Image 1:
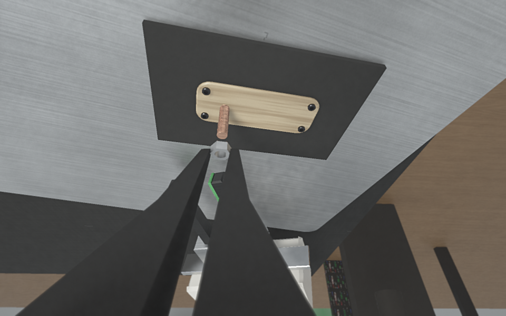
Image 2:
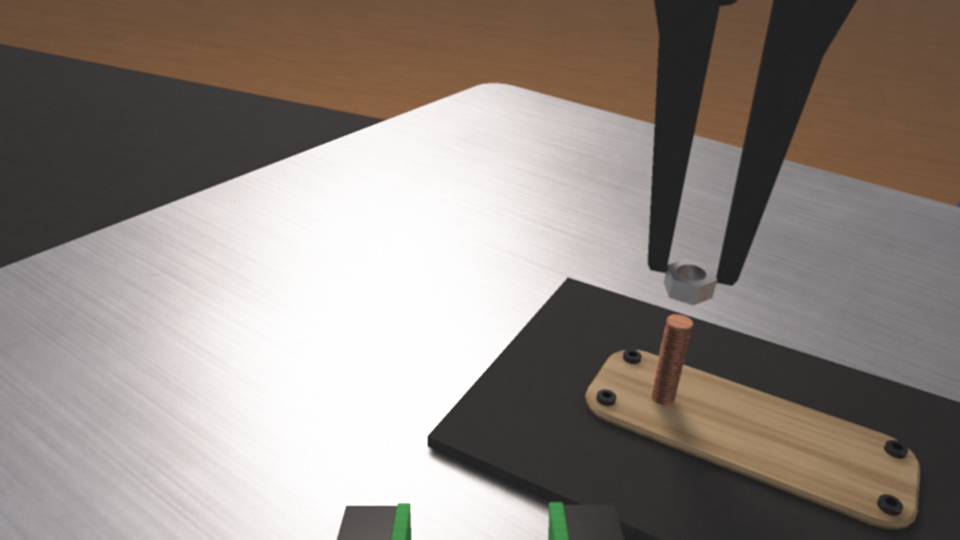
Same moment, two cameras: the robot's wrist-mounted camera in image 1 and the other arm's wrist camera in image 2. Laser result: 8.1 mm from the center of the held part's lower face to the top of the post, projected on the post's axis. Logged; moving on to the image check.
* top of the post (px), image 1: (222, 135)
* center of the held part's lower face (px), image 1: (221, 146)
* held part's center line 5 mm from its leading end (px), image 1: (220, 154)
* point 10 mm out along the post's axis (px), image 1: (220, 149)
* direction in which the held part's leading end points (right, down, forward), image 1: [-0.01, -0.82, 0.58]
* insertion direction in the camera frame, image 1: [-0.01, -0.78, 0.62]
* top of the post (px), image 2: (680, 321)
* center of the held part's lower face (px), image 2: (687, 291)
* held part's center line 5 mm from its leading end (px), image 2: (691, 272)
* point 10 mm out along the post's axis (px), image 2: (688, 284)
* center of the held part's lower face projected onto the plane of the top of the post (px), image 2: (680, 321)
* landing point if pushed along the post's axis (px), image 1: (222, 135)

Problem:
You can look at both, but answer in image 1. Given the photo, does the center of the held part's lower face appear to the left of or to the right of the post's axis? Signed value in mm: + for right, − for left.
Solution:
0
